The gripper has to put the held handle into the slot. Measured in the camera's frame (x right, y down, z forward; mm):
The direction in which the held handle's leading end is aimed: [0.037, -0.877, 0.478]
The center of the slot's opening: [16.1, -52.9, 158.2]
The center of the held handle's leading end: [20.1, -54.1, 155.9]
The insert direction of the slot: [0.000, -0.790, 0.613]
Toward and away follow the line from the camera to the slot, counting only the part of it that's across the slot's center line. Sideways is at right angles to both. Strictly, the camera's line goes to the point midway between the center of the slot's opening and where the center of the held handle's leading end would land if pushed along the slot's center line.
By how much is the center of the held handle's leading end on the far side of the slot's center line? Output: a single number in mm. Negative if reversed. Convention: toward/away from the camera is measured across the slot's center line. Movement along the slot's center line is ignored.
-1.7
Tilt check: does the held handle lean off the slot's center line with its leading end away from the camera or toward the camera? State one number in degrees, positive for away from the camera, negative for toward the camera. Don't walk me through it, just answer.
-9
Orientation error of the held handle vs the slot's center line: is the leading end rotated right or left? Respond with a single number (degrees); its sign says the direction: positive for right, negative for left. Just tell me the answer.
4
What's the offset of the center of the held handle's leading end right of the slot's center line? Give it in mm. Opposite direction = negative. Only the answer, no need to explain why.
4.4
